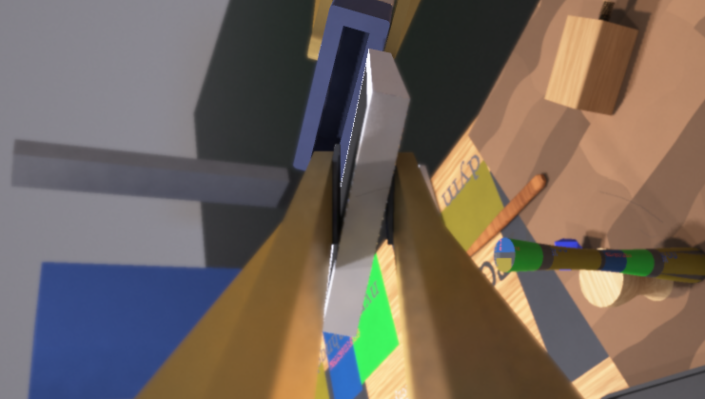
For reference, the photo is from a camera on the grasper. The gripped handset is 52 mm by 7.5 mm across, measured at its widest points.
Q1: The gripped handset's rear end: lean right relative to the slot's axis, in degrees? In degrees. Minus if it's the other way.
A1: 1

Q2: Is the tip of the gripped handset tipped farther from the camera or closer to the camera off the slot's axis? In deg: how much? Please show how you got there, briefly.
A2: If it were straight, the gripped handset would be seen about 26° from end-on
It's seen about 11° from end-on
Its rear end leans 26 - 11 = 15° closer to the camera, so its tip points farther from the camera
So: farther, 15°

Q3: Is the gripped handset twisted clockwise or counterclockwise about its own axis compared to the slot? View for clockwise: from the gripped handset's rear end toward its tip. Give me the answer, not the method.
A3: counterclockwise

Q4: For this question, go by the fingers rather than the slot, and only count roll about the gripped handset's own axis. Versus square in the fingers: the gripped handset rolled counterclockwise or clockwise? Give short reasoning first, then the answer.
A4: Across its tip, its midline runs from (353, 123) to (374, 128)
Square in the fingers, that would run from (353, 125) to (375, 126)
So it's rolled about 11° clockwise
So: clockwise
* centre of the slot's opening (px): (338, 99)
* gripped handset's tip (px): (364, 126)
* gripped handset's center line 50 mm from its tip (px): (363, 161)
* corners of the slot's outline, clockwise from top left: (343, 25), (369, 33), (334, 164), (310, 158)
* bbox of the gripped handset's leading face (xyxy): [338, 48, 391, 198]
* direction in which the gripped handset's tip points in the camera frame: [-0.02, -0.29, 0.96]
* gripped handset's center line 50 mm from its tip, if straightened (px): (348, 201)
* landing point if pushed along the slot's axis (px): (368, 106)
